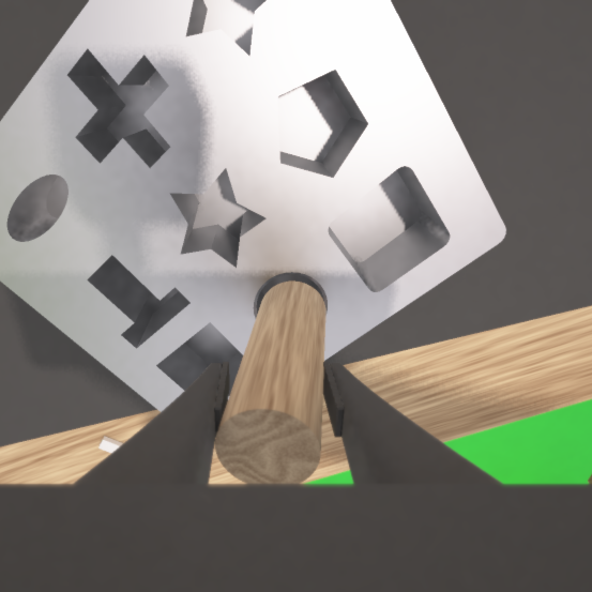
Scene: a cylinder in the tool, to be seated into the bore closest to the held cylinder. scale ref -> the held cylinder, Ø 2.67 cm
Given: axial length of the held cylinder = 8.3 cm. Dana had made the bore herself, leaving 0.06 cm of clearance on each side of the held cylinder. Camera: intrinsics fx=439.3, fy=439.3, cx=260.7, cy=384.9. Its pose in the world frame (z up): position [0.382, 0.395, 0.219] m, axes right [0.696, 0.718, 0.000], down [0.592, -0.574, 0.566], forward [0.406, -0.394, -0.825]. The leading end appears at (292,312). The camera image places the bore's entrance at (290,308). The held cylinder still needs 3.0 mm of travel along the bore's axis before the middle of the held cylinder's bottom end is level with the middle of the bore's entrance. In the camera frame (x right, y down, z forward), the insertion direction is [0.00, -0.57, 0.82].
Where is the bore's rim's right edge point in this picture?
(324,303)

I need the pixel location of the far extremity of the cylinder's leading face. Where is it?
(296,341)

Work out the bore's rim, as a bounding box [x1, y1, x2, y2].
[256, 275, 324, 338]

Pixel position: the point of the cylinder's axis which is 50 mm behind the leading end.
(280,380)

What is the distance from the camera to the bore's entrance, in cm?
18.3 cm

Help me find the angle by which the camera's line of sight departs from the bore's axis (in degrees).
25°

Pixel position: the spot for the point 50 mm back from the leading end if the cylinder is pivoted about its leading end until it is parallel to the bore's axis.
(302,381)

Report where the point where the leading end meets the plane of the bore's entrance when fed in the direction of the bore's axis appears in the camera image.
(292,309)

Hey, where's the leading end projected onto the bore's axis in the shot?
(291,311)

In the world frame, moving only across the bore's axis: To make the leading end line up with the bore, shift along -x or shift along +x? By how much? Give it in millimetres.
-x, 1.0 mm

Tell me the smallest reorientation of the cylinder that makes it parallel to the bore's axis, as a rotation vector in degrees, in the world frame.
[-5, 6, 0]

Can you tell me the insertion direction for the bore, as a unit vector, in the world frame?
[0.00, 0.00, -1.00]

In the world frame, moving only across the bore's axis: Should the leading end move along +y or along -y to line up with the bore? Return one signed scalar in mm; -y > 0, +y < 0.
0.1

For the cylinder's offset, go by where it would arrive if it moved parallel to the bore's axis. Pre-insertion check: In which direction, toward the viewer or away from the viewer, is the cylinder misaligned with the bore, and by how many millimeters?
Away from the viewer, 0.7 mm

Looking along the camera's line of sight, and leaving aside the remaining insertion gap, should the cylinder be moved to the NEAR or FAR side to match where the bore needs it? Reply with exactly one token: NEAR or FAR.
NEAR

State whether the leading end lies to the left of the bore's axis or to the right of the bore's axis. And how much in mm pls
right, 0.7 mm
